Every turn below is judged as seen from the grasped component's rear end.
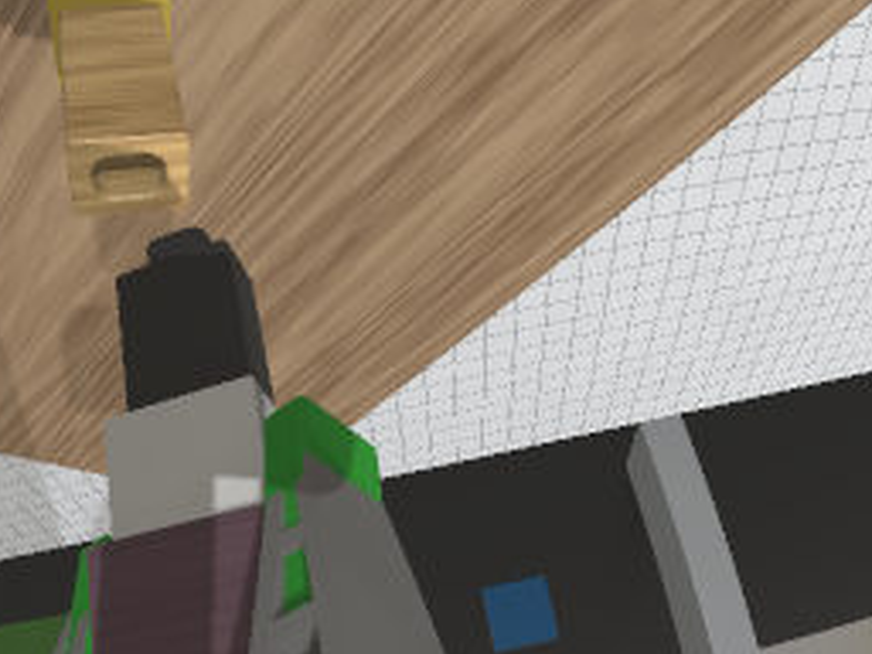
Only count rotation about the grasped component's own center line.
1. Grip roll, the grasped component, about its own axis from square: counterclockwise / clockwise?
Clockwise
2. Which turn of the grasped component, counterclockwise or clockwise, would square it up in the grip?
Counterclockwise
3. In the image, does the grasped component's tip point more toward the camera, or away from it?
Away
